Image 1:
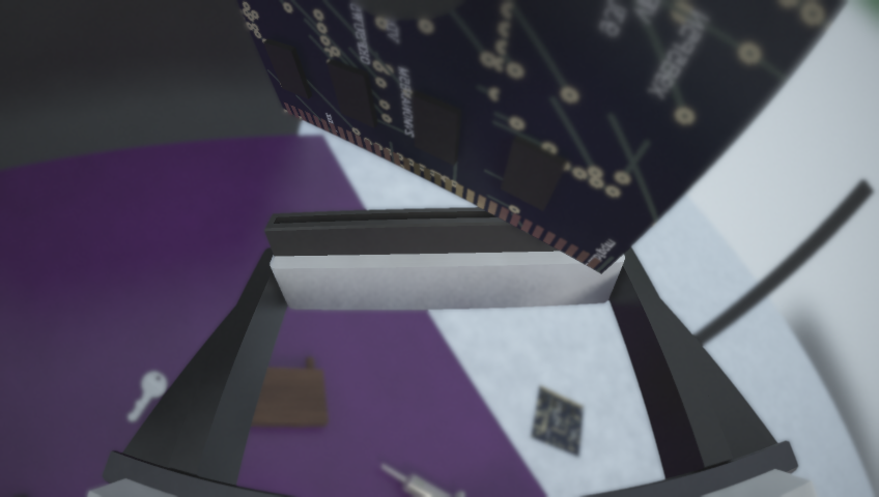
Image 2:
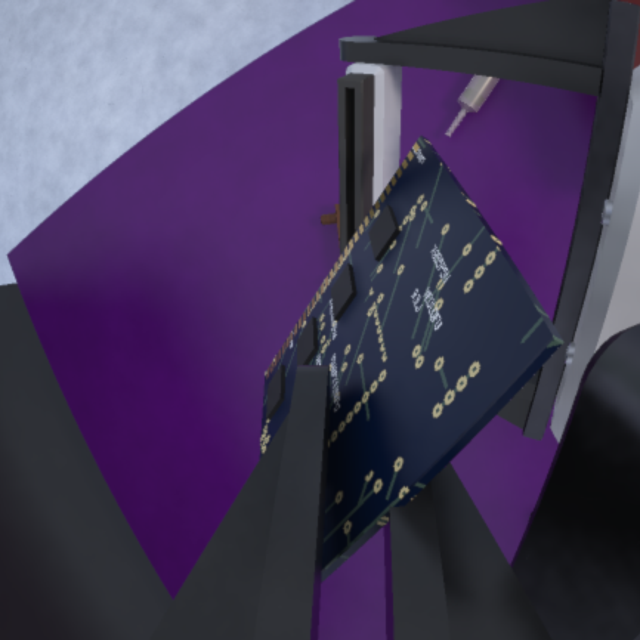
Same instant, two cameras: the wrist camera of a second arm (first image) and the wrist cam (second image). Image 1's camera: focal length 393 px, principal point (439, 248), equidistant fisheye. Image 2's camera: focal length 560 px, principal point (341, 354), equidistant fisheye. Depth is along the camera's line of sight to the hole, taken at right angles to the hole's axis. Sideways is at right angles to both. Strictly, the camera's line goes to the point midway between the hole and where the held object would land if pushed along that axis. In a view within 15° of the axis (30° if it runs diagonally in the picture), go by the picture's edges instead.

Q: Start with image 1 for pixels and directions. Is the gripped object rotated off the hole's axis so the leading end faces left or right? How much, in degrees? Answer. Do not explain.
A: 1° left

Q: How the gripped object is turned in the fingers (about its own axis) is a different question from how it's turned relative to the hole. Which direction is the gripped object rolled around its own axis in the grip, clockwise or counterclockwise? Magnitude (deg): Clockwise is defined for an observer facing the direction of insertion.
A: 31° clockwise

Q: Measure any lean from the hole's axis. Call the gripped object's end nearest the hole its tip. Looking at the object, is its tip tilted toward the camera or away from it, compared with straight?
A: away

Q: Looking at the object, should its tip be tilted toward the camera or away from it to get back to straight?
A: toward

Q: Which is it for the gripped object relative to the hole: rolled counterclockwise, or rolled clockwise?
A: Clockwise

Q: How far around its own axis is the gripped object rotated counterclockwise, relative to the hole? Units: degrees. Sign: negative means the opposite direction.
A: -31

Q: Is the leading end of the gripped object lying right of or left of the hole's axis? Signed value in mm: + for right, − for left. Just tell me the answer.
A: -3

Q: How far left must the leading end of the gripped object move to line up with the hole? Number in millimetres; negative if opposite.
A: -3
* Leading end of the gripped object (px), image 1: (425, 176)
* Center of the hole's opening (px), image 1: (446, 215)
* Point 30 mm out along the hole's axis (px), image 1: (442, 50)
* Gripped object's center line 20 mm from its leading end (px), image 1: (421, 92)
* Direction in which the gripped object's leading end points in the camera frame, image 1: [0.00, 0.38, 0.92]
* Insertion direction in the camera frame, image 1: [0.03, 0.74, 0.67]
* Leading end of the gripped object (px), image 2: (337, 266)
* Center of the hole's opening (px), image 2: (350, 235)
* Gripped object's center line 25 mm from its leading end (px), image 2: (344, 334)
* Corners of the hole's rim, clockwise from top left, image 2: (344, 91), (354, 92), (355, 351), (347, 349)
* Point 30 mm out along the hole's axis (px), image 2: (291, 307)
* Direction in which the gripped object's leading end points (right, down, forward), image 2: [-0.06, -0.61, 0.79]
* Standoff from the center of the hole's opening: 8 mm
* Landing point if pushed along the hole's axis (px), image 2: (351, 249)
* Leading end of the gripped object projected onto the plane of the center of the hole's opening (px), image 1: (428, 215)
